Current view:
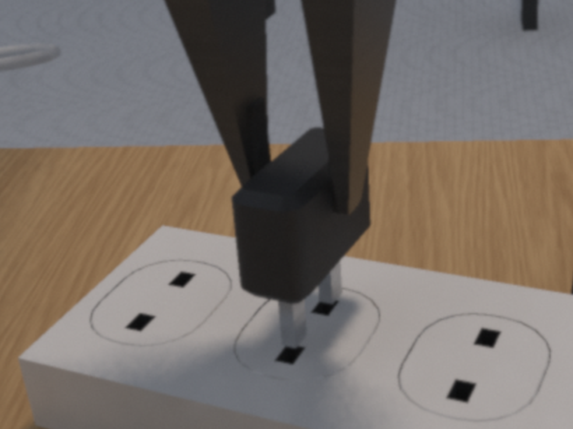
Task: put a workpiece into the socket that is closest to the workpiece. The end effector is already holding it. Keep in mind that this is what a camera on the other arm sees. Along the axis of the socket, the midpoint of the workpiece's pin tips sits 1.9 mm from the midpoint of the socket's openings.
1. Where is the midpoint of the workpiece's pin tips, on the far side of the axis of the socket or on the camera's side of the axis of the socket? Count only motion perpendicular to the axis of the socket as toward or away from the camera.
Far side
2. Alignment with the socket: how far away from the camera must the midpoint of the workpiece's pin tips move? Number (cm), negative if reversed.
-0.18
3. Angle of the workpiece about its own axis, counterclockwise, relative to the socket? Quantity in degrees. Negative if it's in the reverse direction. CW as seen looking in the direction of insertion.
-1
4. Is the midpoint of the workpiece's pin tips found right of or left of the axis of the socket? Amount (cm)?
Right, 0.16 cm
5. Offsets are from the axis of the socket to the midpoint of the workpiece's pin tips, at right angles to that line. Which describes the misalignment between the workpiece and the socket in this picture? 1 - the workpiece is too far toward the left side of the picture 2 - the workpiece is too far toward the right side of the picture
2
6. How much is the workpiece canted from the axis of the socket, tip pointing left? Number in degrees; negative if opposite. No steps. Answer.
1
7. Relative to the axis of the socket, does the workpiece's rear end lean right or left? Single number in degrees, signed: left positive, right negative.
-1
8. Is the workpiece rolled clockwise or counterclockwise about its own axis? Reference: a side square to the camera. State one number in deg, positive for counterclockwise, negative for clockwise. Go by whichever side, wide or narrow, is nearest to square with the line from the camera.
-28
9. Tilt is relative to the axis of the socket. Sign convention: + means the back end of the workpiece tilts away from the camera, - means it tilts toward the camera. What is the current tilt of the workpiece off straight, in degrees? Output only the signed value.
+2
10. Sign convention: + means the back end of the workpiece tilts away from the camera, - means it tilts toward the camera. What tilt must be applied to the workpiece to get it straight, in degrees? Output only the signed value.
-2
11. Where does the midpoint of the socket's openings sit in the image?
[308, 329]
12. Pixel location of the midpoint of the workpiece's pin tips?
[313, 319]
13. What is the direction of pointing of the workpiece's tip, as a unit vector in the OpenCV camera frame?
[0.06, 0.90, 0.42]
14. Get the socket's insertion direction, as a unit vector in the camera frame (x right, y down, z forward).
[0.08, 0.89, 0.46]
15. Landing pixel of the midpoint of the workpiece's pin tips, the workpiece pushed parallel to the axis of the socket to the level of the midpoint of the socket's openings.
[313, 325]
